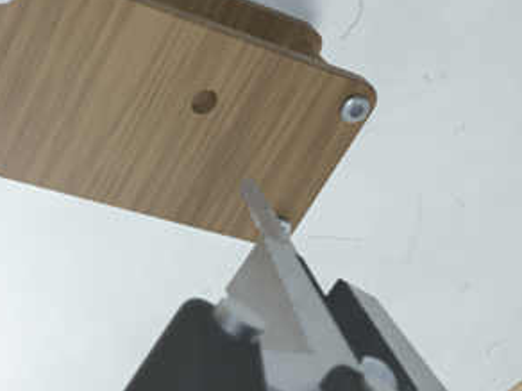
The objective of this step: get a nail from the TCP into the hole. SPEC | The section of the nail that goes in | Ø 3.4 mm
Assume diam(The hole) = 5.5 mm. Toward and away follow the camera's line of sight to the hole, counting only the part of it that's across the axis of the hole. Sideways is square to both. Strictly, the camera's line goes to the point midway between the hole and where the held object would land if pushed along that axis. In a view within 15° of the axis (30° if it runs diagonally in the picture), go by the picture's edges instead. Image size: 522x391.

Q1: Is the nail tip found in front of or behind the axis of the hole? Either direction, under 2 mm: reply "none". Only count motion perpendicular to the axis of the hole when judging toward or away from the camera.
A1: Behind
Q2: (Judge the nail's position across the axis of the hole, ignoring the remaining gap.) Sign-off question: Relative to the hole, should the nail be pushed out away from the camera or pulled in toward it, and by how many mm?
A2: In toward the camera, 3.0 mm
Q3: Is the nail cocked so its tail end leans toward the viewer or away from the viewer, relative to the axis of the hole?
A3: Toward
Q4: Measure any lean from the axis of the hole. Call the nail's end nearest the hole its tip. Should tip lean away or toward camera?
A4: toward
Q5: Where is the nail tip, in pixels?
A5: [244, 180]
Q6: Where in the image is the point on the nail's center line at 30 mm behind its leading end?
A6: [276, 238]
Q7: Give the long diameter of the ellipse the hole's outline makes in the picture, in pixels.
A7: 28 px
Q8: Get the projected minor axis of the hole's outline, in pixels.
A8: 23 px
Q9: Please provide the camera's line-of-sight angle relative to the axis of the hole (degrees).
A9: 36°
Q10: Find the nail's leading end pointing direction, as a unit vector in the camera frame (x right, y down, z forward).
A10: [0.00, -0.32, 0.95]
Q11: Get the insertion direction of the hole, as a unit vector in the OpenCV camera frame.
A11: [-0.23, -0.56, 0.80]
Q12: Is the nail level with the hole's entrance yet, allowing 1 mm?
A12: No
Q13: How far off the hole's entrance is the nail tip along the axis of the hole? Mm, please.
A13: 22.9 mm
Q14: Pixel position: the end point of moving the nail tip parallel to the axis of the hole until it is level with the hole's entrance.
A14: [201, 118]
